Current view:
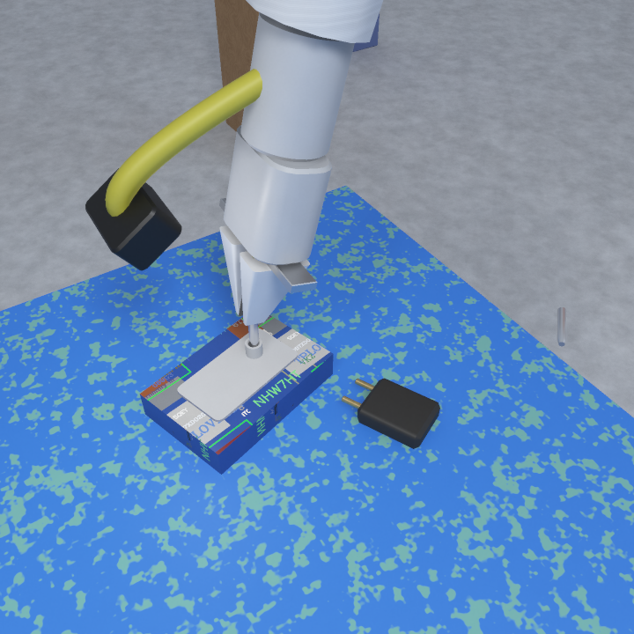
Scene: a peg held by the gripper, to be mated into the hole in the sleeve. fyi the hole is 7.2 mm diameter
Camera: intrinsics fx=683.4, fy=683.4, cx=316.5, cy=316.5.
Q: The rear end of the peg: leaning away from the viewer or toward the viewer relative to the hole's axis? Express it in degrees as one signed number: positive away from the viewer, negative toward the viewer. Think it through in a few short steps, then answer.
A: Tip at [254, 342]
10 mm back along its center line: [253, 332]
If it were straight, that would be at [253, 332]
The difference has a component of 0.0 px toward the viewer
At about 1.03 px/mm, that's 0.0 / 1.03 = 0.0 mm
Its rear end leans asin(0.0 / 10) = 0° that way
So: 0
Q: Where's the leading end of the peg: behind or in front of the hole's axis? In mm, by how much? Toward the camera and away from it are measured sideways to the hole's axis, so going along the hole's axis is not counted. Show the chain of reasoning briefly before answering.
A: Tip at [254, 342], hole at [253, 342]
Gap along the axis ≈ 1.6 mm
Pushed straight in, it lands at [254, 344]
Its miss has a component of 1.7 px toward the viewer
Scale that way ≈ 1.02 px/mm
Offset = 1.7 / 1.02 = 1.7 mm
So: in front, 1.7 mm
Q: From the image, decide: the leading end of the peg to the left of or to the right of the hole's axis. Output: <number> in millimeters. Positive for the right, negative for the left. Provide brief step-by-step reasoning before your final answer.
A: Tip at [254, 342], hole at [253, 342]
Gap along the axis ≈ 1.6 mm
Pushed straight in, it lands at [254, 344]
Its miss has a component of 1.0 px to the right
Scale that way ≈ 1.44 px/mm
Offset = 1.0 / 1.44 = 0.7 mm
So: 0.7
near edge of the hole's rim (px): [253, 346]
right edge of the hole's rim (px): [258, 342]
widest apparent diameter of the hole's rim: 10 px
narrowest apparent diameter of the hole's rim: 7 px
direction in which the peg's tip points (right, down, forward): [0.00, 0.72, 0.69]
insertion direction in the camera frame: [0.00, 0.72, 0.69]
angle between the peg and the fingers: 14°
